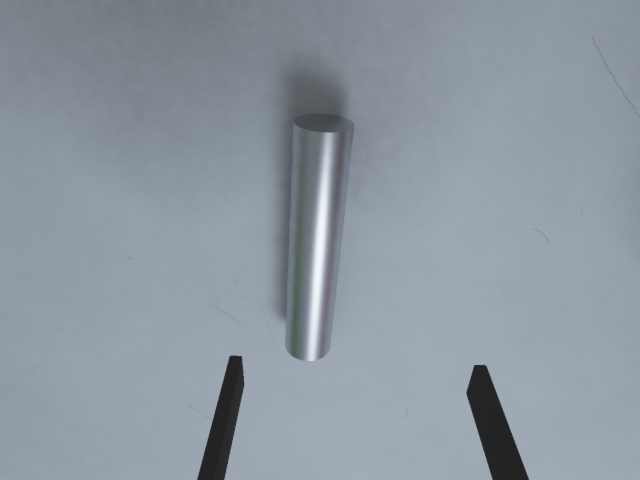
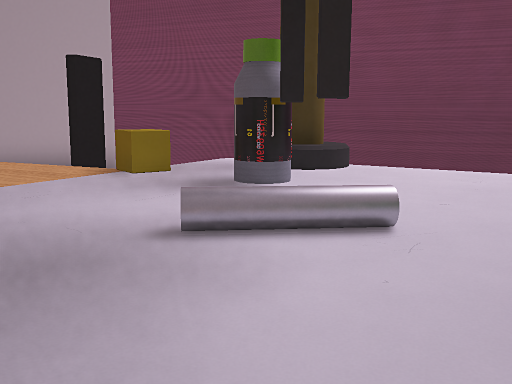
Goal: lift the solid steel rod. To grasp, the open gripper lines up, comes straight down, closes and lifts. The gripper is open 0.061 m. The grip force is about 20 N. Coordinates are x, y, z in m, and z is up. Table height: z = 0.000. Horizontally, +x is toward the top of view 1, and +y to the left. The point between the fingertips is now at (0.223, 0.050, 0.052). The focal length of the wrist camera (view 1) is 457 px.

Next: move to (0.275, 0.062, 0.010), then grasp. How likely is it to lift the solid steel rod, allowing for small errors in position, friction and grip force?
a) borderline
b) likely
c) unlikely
a

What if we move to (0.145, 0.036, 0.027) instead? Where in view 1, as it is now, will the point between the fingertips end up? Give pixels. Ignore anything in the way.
(380, 461)

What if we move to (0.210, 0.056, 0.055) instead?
(332, 414)

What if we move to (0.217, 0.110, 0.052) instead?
(141, 384)

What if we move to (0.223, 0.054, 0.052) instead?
(340, 373)

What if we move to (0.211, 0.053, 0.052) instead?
(343, 403)

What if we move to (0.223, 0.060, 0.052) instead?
(318, 372)

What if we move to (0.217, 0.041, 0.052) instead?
(386, 390)
